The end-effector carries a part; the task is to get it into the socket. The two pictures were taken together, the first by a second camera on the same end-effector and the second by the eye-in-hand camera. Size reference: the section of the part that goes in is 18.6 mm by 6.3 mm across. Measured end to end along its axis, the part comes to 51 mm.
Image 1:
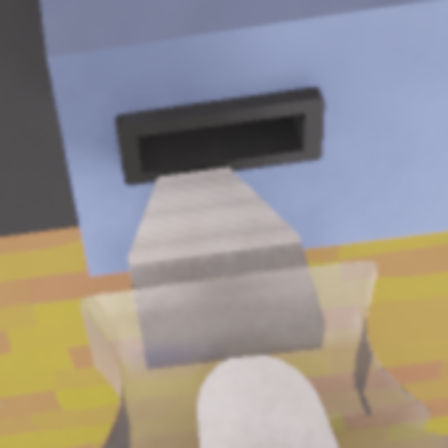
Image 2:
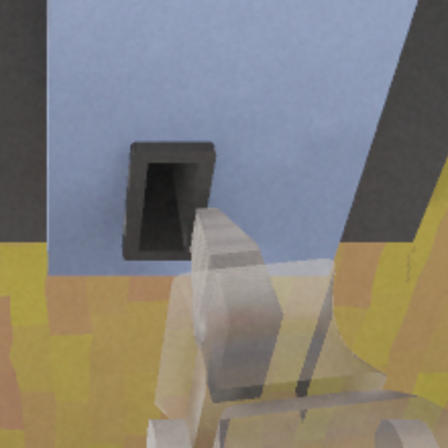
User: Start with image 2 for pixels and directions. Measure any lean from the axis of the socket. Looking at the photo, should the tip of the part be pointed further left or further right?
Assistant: It should be pointed further right.

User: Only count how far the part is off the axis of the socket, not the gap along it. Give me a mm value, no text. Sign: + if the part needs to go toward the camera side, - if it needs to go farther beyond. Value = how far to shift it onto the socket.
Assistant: 5

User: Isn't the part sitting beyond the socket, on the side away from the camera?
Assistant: Yes

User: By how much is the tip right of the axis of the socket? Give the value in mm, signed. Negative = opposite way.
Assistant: 5

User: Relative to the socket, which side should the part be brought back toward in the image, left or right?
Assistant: Left
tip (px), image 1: (193, 178)
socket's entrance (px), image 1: (221, 143)
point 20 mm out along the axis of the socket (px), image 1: (267, 304)
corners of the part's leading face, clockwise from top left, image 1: (157, 177), (229, 167), (229, 180), (159, 189)
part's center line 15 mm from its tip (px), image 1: (223, 302)
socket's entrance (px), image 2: (167, 209)
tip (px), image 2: (203, 227)
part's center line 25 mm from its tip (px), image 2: (260, 403)
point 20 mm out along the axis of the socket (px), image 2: (186, 345)
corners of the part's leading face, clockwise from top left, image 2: (196, 209), (216, 207), (210, 245), (190, 247)
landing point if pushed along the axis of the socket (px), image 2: (203, 225)
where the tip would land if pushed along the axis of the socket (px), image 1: (193, 176)

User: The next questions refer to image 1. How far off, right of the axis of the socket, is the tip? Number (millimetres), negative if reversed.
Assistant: -4

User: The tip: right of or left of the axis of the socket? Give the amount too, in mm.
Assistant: left, 4 mm
